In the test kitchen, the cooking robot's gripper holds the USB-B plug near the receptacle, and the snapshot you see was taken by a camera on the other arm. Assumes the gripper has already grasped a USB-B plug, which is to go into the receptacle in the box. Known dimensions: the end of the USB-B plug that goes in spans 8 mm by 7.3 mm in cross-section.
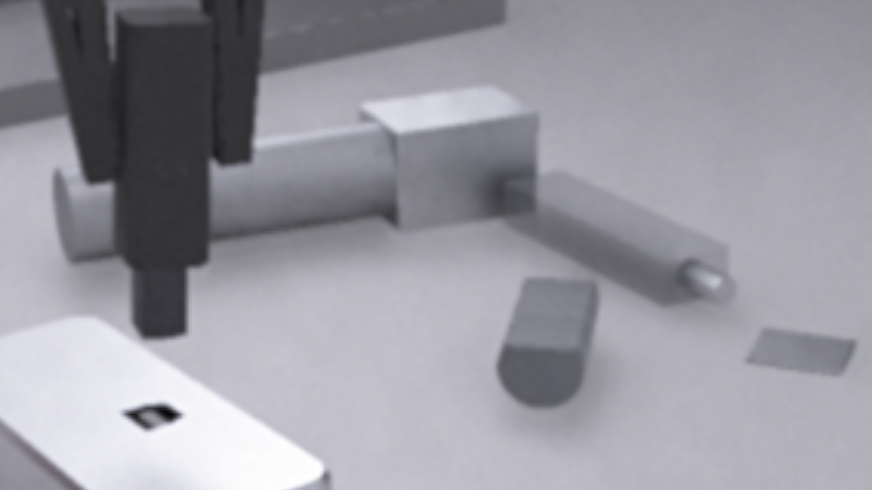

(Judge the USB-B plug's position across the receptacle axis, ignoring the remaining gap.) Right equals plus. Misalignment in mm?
1.7 mm
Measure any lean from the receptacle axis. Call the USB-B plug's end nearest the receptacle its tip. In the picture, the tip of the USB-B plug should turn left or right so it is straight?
right
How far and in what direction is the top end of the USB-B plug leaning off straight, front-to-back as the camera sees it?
4° away from the camera
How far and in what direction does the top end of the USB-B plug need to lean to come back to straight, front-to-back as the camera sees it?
4° toward the camera
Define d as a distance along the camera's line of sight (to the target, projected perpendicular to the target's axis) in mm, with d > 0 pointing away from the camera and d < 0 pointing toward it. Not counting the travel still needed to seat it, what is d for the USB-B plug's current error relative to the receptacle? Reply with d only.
-1.8
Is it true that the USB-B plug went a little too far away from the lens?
No
